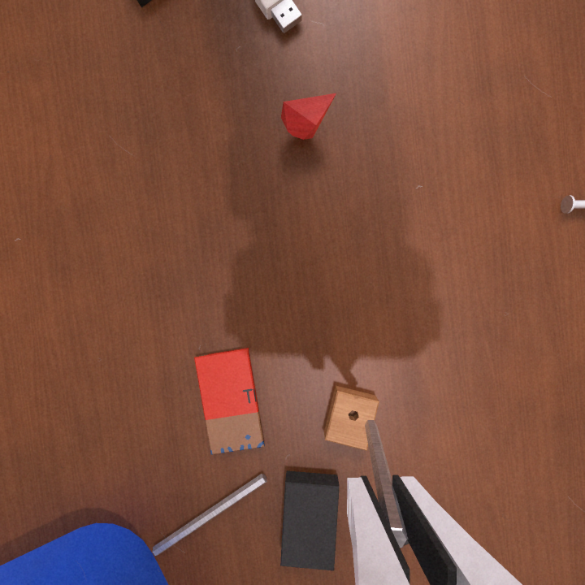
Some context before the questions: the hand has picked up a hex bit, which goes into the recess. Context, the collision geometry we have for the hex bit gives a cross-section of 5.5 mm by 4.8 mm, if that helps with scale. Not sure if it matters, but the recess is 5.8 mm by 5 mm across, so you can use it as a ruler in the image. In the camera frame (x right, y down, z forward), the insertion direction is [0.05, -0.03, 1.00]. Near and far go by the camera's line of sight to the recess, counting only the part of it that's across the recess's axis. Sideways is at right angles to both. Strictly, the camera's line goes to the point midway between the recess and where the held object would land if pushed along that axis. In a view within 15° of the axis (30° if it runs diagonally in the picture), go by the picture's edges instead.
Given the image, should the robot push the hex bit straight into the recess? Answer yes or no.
No. Tilt the hex bit's tail end 4.6 degrees to the right and 3.2 degrees further from the camera, pivoting on its leading end. Turn it 13.4 degrees clockwise, as seen from its tail end. Move the hex bit 5.9 mm to the left and 3.2 mm further from the camera. Then slide it straight in.

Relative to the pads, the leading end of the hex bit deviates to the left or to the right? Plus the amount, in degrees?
Right, 10.3 degrees
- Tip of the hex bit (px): (370, 425)
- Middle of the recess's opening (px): (353, 415)
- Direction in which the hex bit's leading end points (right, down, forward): [0.14, -0.01, 0.99]
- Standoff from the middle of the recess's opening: 26.2 mm
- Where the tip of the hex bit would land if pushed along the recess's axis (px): (361, 405)
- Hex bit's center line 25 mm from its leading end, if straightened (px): (382, 450)
